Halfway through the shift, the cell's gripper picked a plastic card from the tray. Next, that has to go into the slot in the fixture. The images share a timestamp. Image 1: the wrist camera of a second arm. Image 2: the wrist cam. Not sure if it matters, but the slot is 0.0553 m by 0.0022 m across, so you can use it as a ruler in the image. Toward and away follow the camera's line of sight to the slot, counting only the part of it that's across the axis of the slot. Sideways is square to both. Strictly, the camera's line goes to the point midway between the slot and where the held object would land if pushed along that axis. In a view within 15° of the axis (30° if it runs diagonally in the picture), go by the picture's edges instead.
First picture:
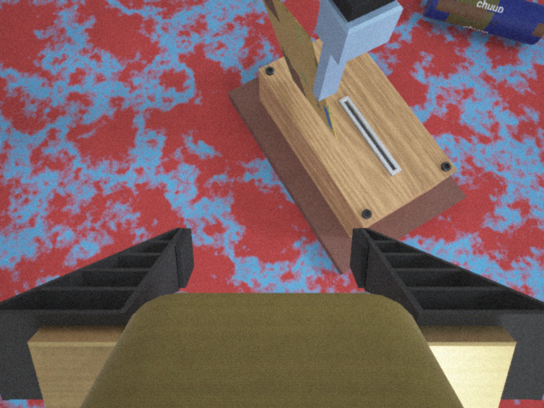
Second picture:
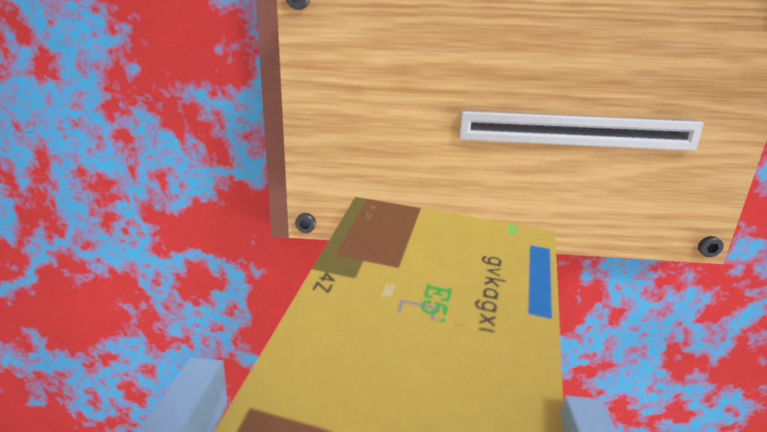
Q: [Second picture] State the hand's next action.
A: Swing the plastic card's back end 11° right and 13° up in the image, pivoting on its tip. Move the plastic card 31.9 mm right and 21.7 mm up in the image. Then guide it straight in.
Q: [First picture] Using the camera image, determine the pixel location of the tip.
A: (314, 107)
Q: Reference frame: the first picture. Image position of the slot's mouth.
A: (369, 133)
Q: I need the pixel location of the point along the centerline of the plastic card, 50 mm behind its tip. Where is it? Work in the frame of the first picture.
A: (296, 55)
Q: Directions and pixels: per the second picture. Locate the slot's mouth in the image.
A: (578, 131)
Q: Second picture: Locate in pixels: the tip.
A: (450, 213)
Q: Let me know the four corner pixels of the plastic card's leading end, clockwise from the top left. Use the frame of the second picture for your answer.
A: (360, 197), (549, 229), (548, 232), (360, 199)
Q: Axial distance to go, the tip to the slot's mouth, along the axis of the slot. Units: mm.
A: 5.1 mm
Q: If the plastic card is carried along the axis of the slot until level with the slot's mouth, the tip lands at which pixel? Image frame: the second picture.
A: (449, 207)
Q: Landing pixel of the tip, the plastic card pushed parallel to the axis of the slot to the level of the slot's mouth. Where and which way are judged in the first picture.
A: (313, 112)
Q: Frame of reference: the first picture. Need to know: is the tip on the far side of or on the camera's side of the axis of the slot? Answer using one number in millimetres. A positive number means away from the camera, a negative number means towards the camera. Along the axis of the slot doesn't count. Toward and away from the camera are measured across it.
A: 0.5
